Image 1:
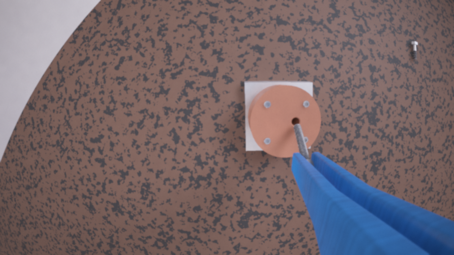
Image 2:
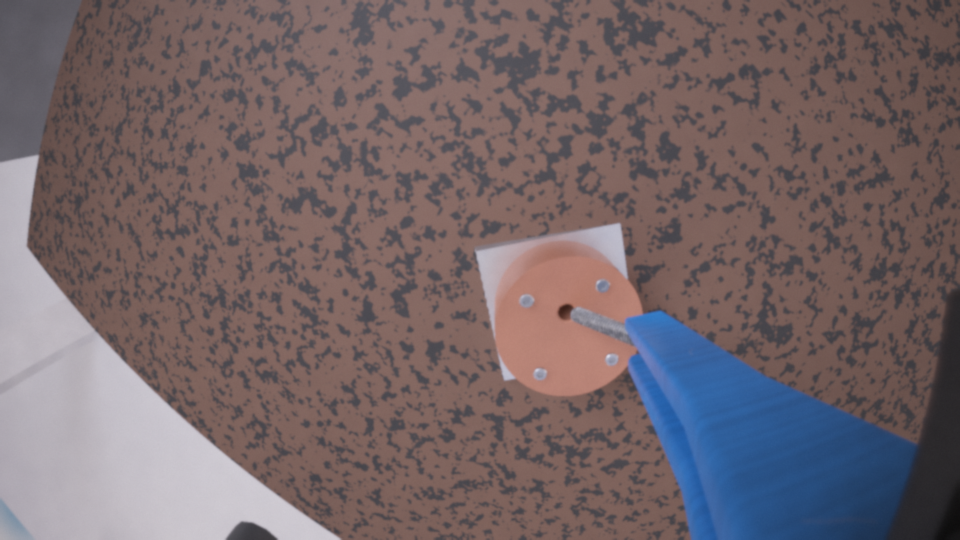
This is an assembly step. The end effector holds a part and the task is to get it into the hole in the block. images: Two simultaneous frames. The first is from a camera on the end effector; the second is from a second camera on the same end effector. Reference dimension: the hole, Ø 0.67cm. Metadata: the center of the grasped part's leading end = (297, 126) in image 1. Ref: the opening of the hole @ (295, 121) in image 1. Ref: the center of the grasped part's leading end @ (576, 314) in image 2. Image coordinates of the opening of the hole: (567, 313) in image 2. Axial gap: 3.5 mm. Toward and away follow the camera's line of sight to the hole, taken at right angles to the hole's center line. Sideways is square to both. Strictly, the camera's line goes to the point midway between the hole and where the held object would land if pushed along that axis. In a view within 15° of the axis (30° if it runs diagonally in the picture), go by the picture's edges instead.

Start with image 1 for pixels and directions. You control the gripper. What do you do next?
Swing the part's tail end 30° toward the top of the picture, pivoting on its tip. Shift the part 3.1 mm toward the top of the picture. Then slide it straight in.
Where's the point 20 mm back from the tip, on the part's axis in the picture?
(301, 145)
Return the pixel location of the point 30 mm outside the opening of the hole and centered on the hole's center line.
(307, 130)
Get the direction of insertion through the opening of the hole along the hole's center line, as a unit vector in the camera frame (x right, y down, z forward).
[0.03, -0.20, 0.98]
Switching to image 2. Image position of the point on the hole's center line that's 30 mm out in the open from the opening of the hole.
(580, 346)
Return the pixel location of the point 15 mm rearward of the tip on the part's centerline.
(603, 324)
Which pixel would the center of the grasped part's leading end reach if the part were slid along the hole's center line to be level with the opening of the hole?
(574, 310)
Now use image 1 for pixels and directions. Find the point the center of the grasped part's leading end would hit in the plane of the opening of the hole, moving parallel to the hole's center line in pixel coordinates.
(295, 125)
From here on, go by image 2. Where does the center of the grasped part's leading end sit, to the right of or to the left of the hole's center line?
Right
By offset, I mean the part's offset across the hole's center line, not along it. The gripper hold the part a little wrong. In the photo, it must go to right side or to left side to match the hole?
Left side
